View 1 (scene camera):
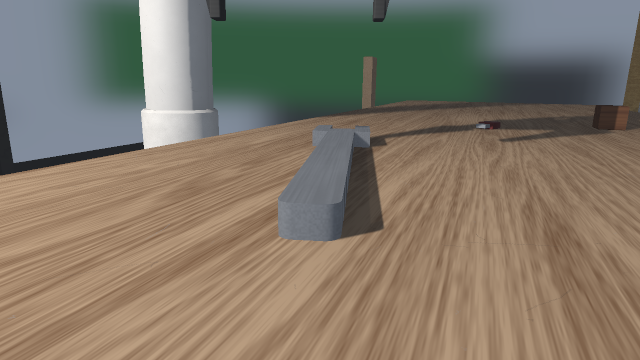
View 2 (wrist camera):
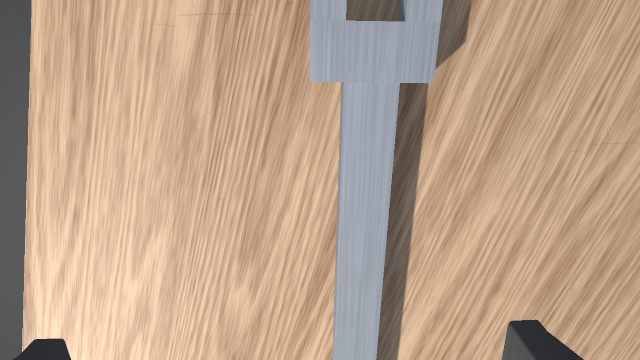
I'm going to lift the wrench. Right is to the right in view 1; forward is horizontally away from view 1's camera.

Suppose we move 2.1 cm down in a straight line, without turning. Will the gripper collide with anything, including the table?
No.
